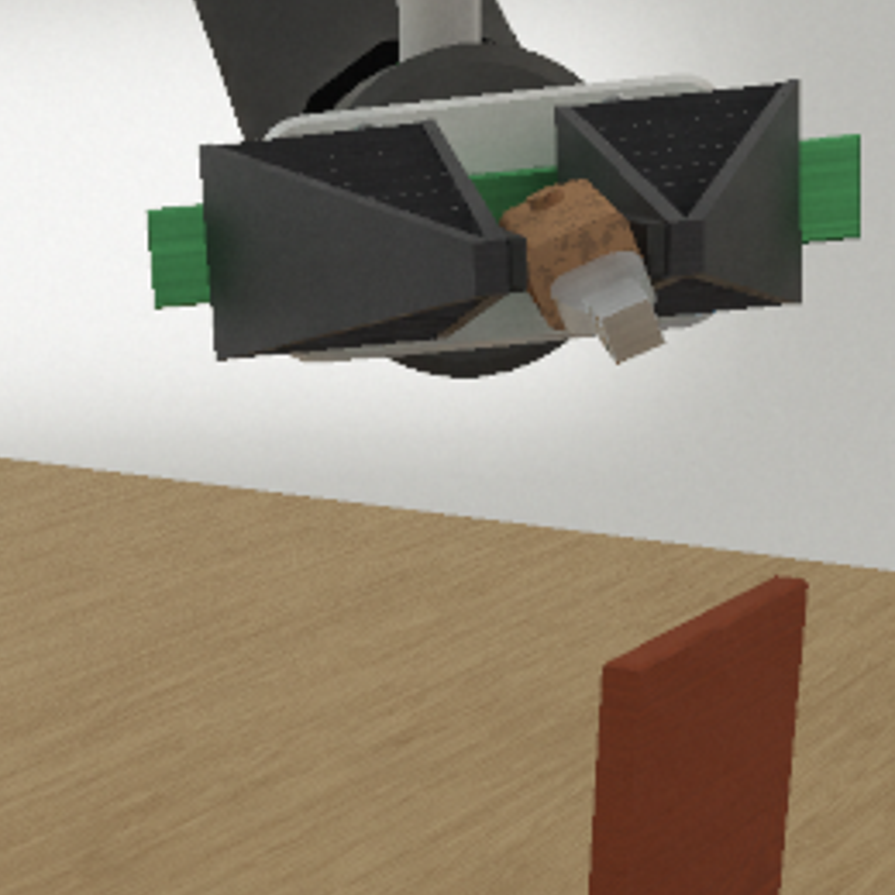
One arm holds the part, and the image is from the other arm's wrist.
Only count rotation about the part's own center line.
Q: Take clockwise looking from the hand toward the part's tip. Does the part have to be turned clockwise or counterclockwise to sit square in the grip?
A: Counterclockwise
